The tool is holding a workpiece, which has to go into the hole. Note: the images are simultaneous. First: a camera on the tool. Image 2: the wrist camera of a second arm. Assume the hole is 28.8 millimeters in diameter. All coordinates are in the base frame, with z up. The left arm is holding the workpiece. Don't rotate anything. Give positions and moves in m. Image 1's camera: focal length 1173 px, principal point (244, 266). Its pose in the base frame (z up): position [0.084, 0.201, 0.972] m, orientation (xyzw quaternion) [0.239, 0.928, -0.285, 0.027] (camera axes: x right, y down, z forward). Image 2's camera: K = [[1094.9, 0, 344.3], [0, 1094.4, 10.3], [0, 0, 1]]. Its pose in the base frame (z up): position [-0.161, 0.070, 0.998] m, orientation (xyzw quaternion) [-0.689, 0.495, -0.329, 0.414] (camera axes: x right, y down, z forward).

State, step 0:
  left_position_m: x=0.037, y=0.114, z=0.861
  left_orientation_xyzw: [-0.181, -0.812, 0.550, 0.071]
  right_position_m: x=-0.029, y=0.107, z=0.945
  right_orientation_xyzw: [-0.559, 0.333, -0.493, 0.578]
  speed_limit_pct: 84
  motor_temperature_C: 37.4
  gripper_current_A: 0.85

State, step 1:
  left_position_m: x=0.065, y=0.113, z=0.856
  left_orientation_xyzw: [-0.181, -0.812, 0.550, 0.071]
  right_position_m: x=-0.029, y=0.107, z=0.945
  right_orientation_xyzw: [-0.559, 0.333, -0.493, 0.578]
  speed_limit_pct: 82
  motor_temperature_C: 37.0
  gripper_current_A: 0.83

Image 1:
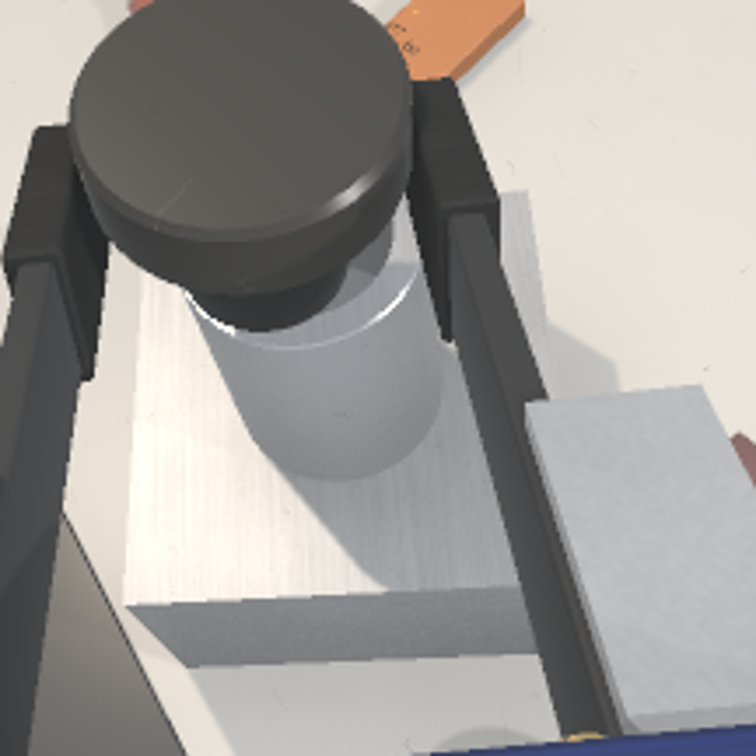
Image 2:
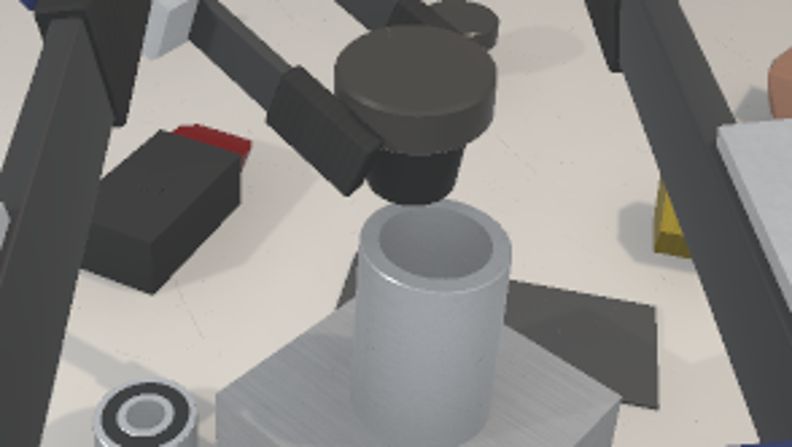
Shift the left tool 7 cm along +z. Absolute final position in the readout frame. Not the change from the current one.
x=0.065, y=0.113, z=0.926
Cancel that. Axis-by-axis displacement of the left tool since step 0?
x=0.028, y=-0.001, z=-0.005
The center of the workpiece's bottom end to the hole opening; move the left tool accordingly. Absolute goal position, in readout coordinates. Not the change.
x=0.057, y=0.104, z=0.844
